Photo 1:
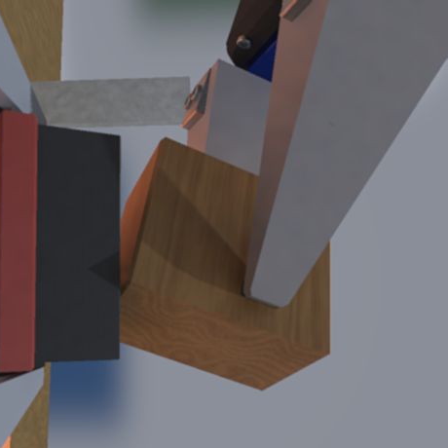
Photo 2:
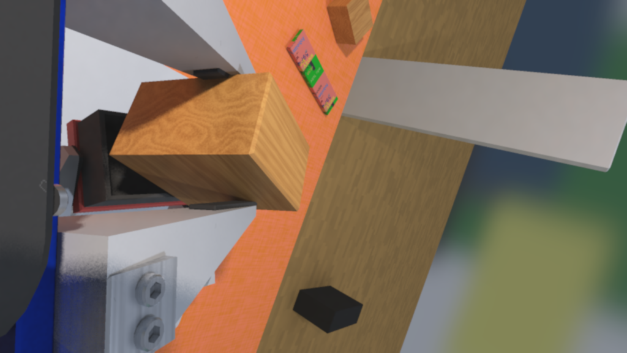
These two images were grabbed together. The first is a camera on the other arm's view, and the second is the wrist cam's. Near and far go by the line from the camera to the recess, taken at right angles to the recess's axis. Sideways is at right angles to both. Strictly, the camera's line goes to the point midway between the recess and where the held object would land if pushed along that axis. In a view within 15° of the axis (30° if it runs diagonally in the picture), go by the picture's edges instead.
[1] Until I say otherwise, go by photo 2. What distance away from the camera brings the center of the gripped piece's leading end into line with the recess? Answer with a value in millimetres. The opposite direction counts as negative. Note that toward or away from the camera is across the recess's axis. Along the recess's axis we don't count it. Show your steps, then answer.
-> Photo 2: leading end at (166, 150), recess at (166, 157)
Photo 1: leading end at (126, 234), recess at (95, 253)
Let g be the gap along the axis, d the offset away from photo 2's camera, and s the offset downward in photo 2
s ≈ -2.7 mm
In photo 2 it looks 0.8 mm out along the axis: 0.55 g + 0.83 d + 0.01 s = 0.8
In photo 1 it looks 8.1 mm out along the axis: 0.94 g - 0.09 d + 0.32 s = 8.1
Solving: g = 9.1 mm, d = -5.0 mm
Final answer: +5.0

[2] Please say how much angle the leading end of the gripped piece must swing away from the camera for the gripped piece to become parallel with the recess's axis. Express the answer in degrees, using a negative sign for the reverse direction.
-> +14

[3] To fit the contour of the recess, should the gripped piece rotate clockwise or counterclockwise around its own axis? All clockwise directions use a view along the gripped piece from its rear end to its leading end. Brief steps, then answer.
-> Across its leading end, its midline runs from (154, 182) to (176, 121)
Matched to the recess, that would run from (164, 185) to (167, 115)
So it's rolled about 24° clockwise
Final answer: counterclockwise

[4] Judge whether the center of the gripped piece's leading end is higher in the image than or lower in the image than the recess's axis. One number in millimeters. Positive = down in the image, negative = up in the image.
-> -2.7

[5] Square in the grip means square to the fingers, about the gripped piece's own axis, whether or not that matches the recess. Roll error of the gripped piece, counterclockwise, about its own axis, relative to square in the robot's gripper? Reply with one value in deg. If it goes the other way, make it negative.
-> -24

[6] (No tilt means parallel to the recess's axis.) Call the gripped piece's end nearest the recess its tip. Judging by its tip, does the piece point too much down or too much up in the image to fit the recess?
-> up

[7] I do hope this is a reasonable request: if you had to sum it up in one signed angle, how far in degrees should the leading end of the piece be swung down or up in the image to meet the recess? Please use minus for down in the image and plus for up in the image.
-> -17°
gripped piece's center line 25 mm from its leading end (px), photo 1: (209, 265)
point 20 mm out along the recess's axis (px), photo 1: (163, 256)
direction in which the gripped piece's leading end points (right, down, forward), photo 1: [-0.92, -0.34, -0.18]
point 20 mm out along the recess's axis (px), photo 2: (193, 146)
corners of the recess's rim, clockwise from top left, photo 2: (104, 113), (208, 128), (216, 191), (111, 195)
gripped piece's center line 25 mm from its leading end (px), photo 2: (219, 150)
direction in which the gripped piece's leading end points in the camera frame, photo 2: [-0.96, -0.02, 0.29]
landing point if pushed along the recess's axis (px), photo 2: (154, 155)
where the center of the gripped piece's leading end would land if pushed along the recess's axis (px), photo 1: (94, 232)

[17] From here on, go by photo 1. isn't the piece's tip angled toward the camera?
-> no
